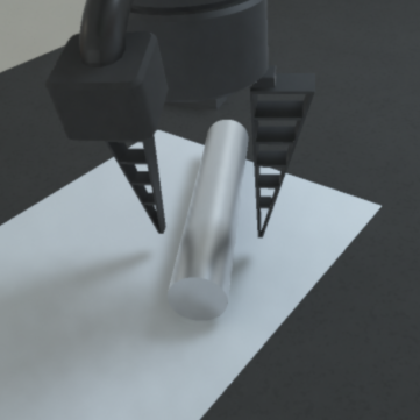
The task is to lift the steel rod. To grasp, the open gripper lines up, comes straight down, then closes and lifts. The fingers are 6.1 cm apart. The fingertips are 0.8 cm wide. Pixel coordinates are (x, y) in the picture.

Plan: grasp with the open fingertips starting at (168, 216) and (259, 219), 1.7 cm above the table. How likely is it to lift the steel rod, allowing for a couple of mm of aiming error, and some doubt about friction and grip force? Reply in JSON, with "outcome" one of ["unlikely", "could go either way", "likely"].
{"outcome": "could go either way"}
